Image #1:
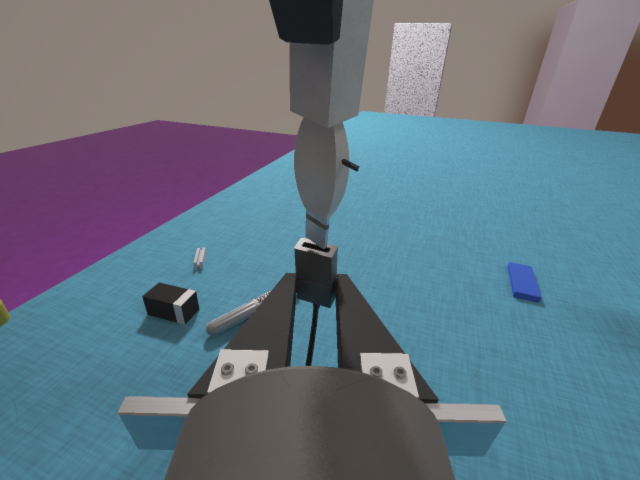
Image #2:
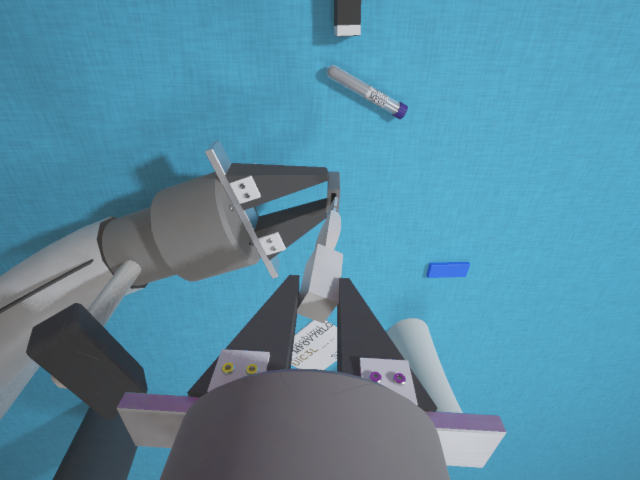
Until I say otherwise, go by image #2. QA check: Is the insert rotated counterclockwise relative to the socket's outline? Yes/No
No
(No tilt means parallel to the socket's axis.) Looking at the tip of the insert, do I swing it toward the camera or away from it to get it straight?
Away
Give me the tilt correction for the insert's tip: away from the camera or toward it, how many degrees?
Away from the camera, 5°
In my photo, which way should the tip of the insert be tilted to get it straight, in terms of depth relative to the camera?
Away from the camera
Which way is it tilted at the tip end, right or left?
right
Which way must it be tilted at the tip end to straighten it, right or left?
left
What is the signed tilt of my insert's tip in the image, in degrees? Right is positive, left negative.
4°
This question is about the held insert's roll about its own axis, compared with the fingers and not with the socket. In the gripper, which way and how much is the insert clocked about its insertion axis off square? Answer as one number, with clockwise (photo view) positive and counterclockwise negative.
21°
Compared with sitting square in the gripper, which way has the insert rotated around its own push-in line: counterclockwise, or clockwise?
It has rotated clockwise, by 21 degrees.
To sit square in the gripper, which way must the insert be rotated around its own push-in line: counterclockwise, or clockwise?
It must be rotated counterclockwise, by 21 degrees.
